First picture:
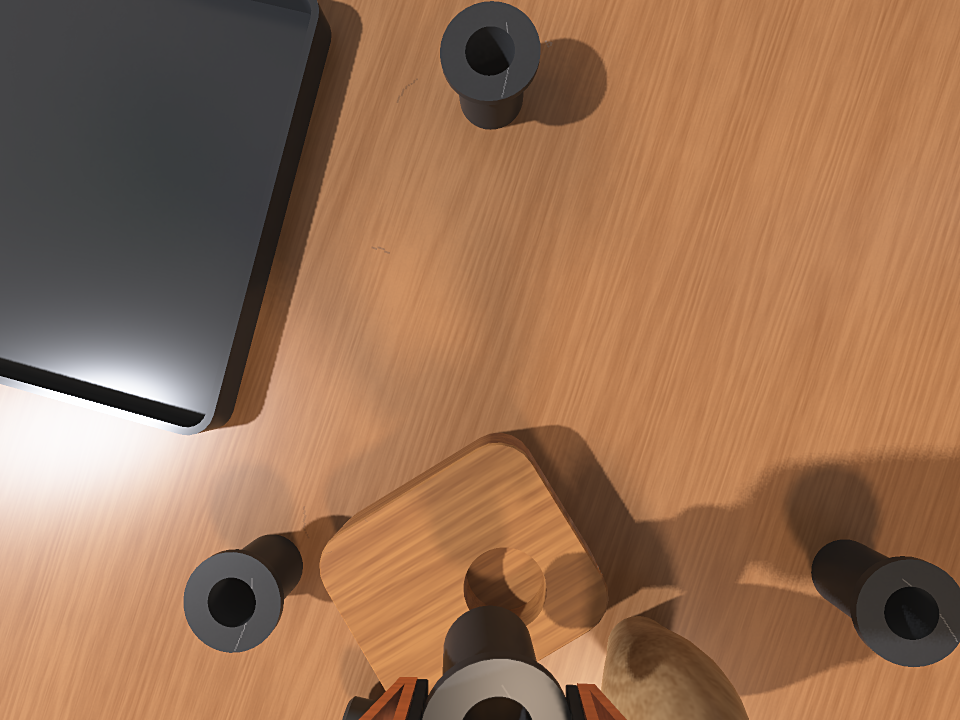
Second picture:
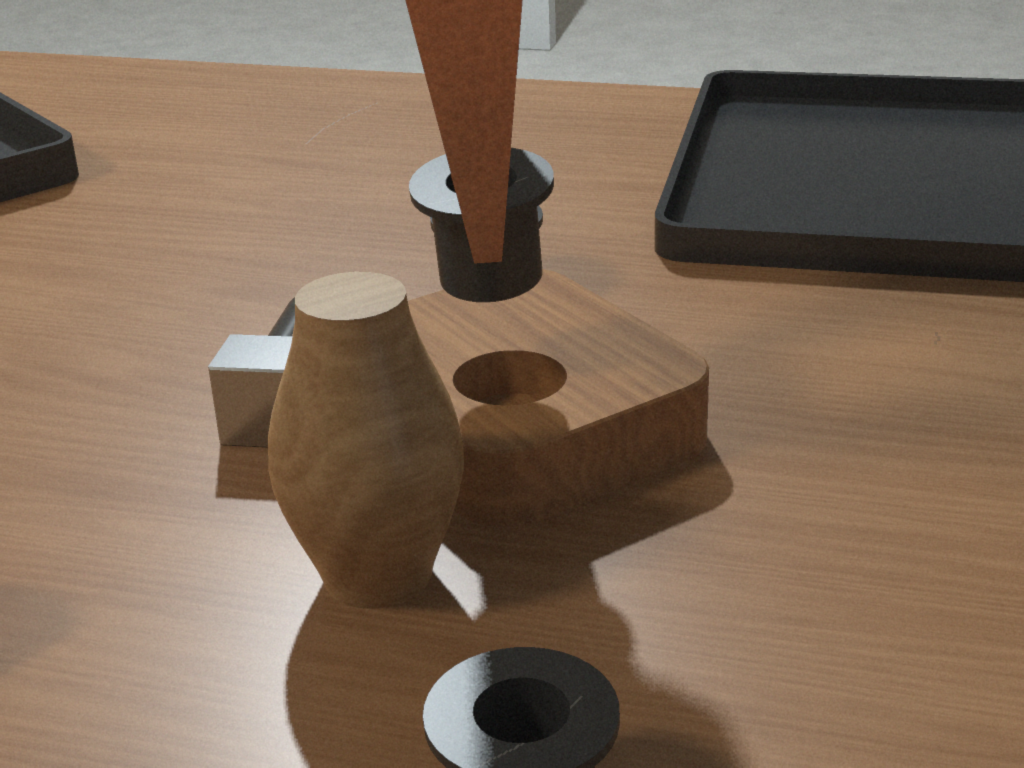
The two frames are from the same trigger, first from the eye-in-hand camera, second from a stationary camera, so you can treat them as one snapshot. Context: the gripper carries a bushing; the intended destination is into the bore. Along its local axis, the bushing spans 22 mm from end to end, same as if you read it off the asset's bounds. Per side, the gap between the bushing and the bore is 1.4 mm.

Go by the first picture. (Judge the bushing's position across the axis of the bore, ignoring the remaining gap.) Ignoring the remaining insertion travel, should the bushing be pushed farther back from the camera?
No.
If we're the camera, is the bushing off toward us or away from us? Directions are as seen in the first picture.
away from us
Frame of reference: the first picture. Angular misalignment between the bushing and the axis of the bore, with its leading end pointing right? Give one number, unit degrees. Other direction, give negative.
-5.8
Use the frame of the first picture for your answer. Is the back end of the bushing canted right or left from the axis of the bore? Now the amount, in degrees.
5.8° right
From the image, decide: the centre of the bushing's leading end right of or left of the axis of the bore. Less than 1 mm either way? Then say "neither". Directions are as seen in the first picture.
Left
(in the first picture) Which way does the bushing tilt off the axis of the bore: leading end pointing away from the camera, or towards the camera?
Towards
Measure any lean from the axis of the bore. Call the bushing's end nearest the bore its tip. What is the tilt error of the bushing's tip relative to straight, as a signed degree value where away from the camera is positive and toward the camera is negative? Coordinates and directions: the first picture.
-2.8°
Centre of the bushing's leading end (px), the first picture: (487, 649)
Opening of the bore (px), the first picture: (504, 589)
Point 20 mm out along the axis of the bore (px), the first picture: (506, 633)
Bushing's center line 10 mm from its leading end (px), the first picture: (491, 682)
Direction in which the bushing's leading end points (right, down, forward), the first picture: [-0.06, -0.04, 1.00]
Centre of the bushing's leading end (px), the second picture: (491, 275)
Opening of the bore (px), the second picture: (509, 376)
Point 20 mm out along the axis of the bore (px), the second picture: (506, 290)
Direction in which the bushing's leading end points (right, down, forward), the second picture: [0.08, 0.82, 0.57]
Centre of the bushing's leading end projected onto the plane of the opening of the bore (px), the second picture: (495, 367)
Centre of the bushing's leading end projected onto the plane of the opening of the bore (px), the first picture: (489, 598)
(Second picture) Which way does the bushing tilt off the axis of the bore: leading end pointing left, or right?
Right
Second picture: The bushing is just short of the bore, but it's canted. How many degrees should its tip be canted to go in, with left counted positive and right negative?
+2.8°
